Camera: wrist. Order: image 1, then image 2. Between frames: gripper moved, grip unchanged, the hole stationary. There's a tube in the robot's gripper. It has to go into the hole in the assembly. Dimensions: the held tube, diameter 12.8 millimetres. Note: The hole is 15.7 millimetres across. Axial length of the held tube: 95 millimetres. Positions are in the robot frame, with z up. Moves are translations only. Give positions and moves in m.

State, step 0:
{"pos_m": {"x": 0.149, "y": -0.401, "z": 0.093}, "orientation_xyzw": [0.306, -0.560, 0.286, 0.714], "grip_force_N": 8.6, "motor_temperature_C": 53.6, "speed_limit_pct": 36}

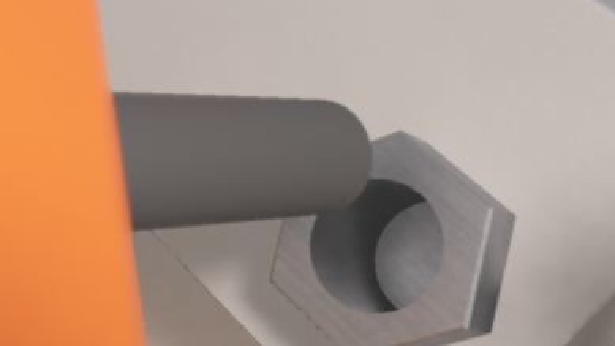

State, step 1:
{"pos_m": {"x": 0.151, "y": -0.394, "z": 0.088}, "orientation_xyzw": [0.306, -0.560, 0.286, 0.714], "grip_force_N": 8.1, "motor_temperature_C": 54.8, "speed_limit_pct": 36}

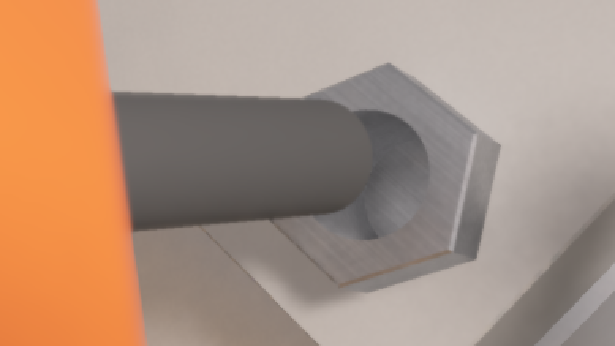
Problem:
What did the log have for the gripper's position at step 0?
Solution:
{"x": 0.149, "y": -0.401, "z": 0.093}
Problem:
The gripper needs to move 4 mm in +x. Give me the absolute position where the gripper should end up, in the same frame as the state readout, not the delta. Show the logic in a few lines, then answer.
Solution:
Now at {"x": 0.151, "y": -0.394, "z": 0.088}
Move by {"x": 0.004, "y": 0.000, "z": 0.000}
x: 0.151 + 0.004 = 0.155
y: -0.394 + 0.000 = -0.394
z: 0.088 + 0.000 = 0.088
Answer: {"x": 0.155, "y": -0.394, "z": 0.088}
